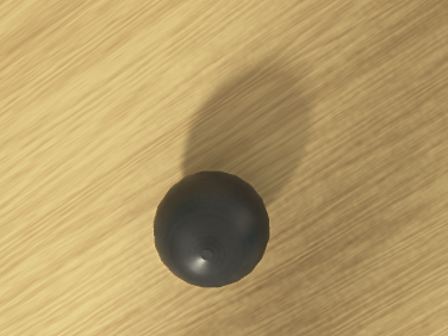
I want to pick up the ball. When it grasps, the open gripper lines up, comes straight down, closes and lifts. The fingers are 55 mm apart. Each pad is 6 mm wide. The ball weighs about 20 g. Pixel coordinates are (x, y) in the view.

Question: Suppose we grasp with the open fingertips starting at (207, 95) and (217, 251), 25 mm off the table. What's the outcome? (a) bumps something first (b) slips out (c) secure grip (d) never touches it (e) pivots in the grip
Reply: a
